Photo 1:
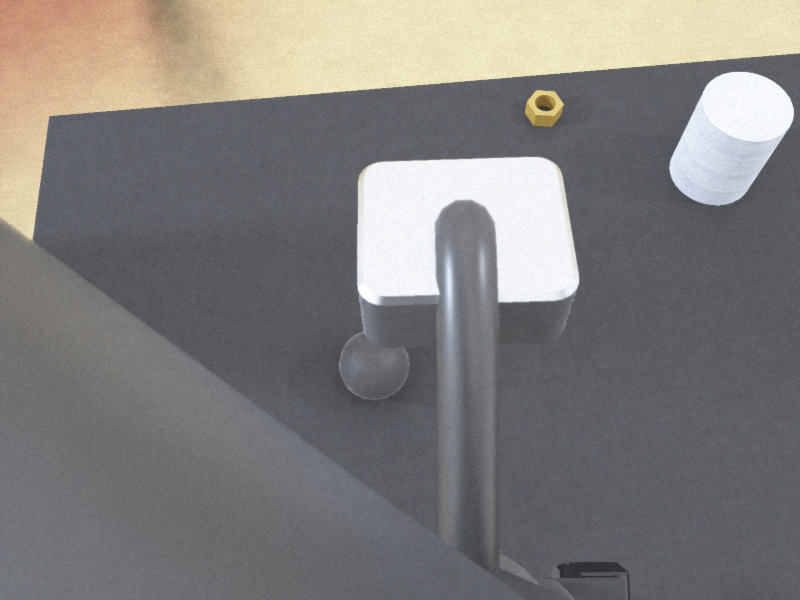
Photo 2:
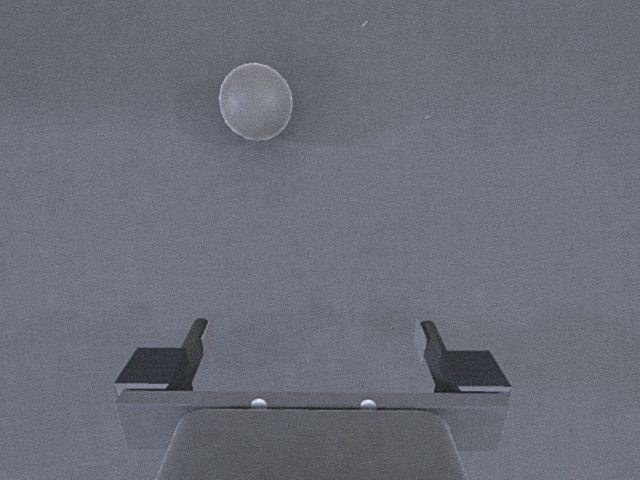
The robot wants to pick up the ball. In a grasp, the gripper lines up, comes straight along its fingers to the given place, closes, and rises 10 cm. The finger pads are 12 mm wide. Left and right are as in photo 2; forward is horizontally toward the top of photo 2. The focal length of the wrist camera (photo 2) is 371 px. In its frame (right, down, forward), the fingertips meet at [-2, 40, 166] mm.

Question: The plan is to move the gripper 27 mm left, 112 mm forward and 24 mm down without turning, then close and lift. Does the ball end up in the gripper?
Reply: Yes.

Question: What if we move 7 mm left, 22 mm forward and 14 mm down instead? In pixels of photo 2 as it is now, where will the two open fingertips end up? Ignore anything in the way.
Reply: [207, 274] and [394, 276]

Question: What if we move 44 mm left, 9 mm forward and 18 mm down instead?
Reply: [135, 299] and [317, 301]
